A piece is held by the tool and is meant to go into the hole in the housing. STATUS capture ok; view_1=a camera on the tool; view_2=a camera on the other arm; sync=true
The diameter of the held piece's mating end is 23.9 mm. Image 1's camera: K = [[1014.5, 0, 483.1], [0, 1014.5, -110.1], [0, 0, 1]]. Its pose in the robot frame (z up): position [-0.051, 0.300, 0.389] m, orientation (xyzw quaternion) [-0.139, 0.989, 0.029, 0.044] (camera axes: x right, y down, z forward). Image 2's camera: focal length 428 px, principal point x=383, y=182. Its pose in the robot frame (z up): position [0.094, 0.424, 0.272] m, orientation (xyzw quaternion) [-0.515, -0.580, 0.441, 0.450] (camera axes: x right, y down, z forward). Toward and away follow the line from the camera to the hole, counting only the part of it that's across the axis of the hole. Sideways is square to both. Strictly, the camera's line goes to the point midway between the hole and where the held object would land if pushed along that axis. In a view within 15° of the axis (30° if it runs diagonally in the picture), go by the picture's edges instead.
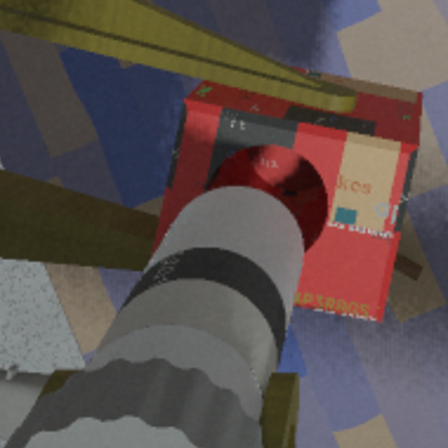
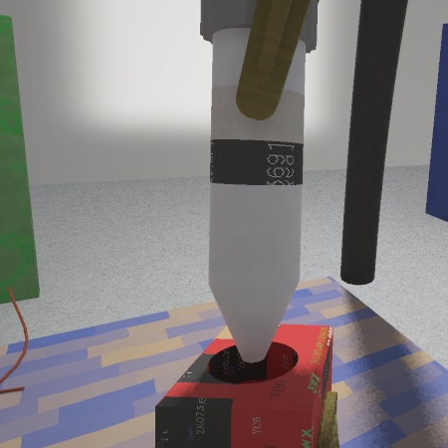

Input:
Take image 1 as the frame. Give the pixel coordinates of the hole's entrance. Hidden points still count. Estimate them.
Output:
x=266, y=205
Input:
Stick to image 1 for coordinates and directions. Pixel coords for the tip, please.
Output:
x=253, y=209
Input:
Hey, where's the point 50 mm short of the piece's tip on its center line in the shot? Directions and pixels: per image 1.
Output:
x=202, y=331
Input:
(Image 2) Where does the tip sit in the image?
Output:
x=253, y=357
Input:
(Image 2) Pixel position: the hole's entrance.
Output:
x=254, y=360
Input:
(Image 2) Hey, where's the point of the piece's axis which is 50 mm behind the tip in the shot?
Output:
x=257, y=177
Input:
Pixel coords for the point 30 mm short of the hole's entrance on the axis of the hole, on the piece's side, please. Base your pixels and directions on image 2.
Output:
x=256, y=255
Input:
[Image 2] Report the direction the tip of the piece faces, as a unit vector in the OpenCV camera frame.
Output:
[-0.03, 1.00, 0.04]
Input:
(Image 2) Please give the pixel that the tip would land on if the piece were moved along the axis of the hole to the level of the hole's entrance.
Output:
x=253, y=364
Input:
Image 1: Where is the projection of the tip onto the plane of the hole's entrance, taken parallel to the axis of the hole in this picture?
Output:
x=254, y=205
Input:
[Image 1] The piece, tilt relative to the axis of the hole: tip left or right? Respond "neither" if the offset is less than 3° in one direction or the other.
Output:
neither
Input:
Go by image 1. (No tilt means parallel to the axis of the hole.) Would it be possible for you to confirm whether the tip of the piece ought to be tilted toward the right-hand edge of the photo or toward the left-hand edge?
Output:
It ought to be tilted toward the right-hand edge.
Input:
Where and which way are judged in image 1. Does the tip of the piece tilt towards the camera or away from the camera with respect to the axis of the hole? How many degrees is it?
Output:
Away, 1.0°
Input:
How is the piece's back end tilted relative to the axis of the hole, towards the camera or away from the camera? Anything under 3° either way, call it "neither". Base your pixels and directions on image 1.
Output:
neither
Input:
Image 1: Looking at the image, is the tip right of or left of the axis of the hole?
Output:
Left
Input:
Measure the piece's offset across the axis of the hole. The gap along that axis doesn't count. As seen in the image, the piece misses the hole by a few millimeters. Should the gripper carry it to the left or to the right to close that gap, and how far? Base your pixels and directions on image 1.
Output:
To the right, 2.0 mm
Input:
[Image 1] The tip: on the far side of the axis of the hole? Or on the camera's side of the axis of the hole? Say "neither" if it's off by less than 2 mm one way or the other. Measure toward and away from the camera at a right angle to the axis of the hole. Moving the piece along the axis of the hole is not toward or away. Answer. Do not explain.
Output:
neither
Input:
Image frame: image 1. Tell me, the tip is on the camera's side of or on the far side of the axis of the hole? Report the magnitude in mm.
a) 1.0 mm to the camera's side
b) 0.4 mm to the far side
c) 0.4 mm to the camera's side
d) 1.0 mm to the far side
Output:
d
